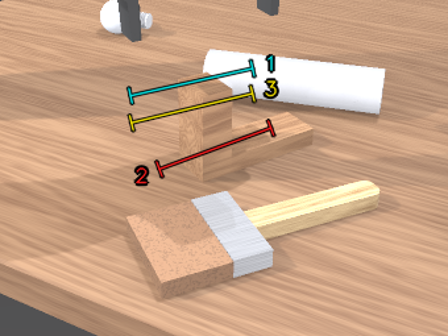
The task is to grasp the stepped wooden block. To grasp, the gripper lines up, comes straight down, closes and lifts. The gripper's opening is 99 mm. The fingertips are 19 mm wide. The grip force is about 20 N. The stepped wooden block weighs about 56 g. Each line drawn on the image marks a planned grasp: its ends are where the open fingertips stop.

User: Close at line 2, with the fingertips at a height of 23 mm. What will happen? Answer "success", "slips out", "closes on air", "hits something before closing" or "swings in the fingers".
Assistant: success
